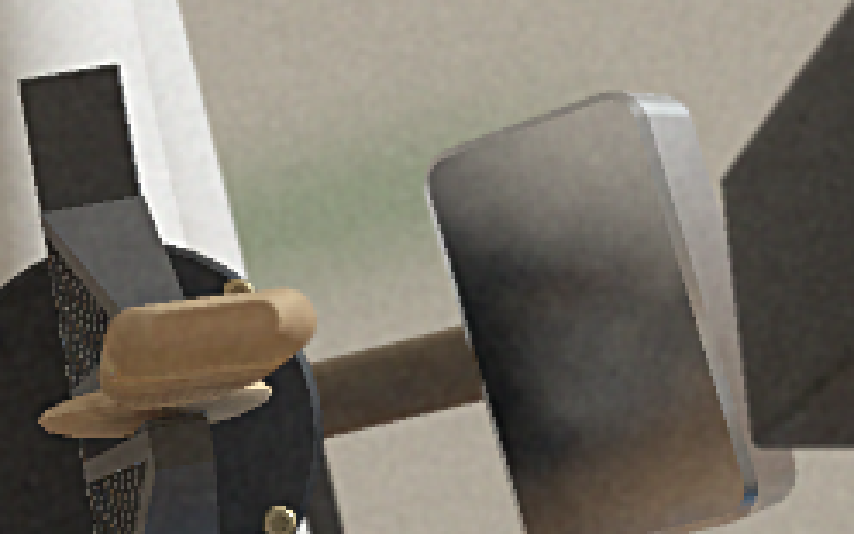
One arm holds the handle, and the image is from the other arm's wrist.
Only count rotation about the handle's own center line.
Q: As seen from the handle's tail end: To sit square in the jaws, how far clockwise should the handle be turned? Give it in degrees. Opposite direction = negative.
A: 2.4

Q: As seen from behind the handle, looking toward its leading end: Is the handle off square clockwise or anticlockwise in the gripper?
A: Anticlockwise

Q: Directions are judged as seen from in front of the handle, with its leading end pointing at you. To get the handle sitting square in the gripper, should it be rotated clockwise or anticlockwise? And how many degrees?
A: 2.4 degrees anticlockwise
